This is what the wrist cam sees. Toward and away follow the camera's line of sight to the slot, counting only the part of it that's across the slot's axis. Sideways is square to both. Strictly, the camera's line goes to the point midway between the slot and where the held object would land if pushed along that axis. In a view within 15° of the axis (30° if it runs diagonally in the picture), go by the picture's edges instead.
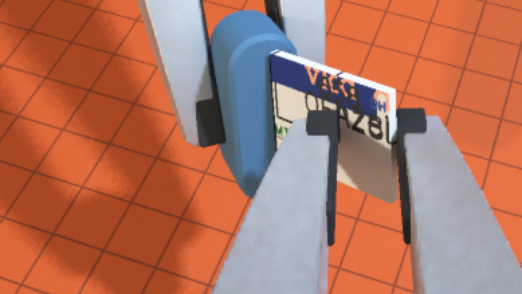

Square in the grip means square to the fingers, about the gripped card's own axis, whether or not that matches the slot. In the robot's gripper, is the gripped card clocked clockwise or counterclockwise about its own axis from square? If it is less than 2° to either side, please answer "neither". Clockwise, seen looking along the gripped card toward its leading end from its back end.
neither
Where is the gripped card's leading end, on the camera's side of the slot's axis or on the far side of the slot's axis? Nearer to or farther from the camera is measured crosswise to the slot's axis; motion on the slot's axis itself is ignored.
Camera's side
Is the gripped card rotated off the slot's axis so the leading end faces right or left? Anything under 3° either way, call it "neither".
Left
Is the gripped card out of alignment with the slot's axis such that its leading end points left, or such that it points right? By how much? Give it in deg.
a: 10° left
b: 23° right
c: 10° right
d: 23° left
d
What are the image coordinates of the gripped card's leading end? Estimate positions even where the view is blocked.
(276, 102)
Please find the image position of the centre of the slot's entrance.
(279, 107)
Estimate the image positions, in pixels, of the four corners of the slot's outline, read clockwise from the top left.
(268, 55), (283, 52), (290, 156), (276, 160)
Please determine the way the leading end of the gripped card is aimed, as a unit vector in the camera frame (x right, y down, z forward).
[-0.76, -0.21, 0.61]
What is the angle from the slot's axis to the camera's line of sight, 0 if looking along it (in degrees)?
32
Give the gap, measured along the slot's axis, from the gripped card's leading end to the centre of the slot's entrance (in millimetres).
0.7
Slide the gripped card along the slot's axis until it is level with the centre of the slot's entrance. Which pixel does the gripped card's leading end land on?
(275, 101)
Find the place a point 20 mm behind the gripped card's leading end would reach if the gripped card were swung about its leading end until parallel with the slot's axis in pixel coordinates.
(308, 145)
